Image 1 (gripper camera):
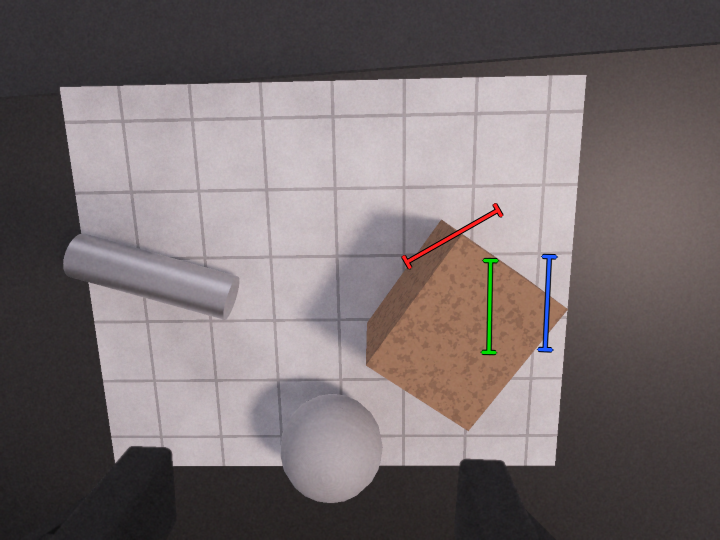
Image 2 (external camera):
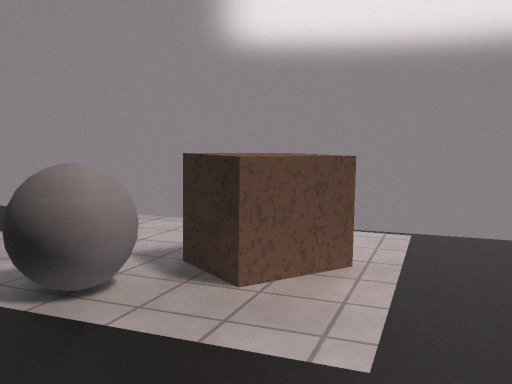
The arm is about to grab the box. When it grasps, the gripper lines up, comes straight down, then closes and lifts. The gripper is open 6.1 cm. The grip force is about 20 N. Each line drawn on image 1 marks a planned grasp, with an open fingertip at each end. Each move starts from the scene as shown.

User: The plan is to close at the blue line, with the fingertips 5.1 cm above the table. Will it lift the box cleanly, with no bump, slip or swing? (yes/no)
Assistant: no

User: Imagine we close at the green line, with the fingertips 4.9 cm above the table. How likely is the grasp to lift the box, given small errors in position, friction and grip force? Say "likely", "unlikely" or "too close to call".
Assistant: unlikely
